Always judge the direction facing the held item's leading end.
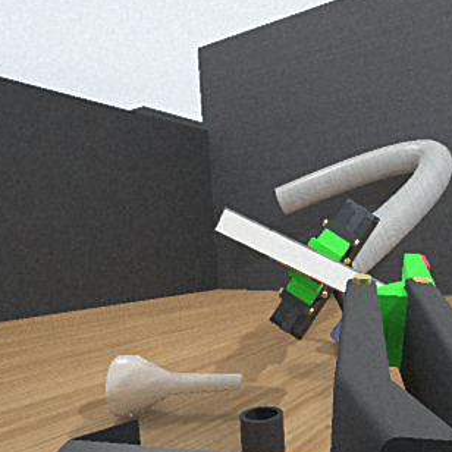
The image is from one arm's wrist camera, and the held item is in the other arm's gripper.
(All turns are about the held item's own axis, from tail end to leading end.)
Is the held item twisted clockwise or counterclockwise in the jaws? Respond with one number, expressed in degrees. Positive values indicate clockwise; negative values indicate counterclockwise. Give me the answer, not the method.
-7.6
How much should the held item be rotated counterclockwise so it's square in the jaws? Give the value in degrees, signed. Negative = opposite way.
-7.6
